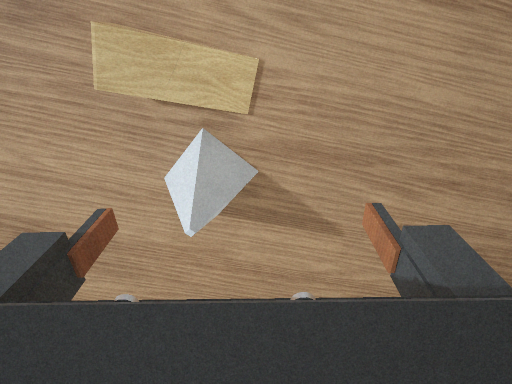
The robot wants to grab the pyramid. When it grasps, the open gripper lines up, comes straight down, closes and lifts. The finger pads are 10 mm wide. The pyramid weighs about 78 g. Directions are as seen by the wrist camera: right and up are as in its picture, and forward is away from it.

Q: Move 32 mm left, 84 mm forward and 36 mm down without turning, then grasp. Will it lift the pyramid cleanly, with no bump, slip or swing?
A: No
